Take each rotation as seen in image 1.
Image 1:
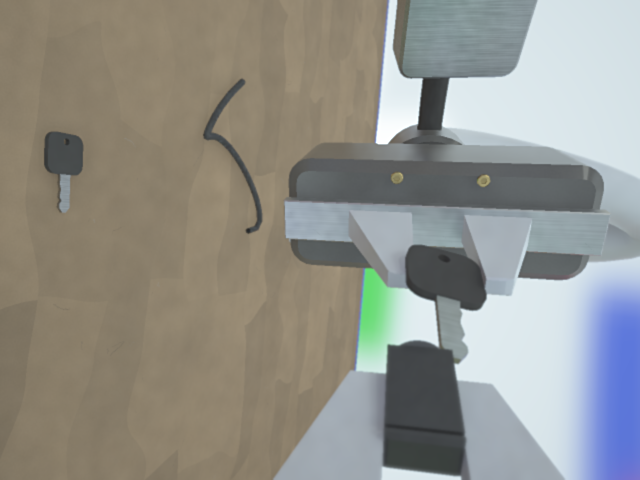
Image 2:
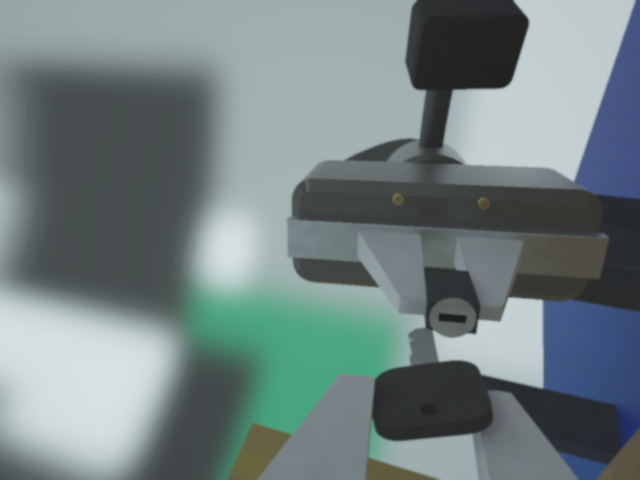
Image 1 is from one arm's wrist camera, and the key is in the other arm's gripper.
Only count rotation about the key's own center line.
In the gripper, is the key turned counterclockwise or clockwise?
Clockwise
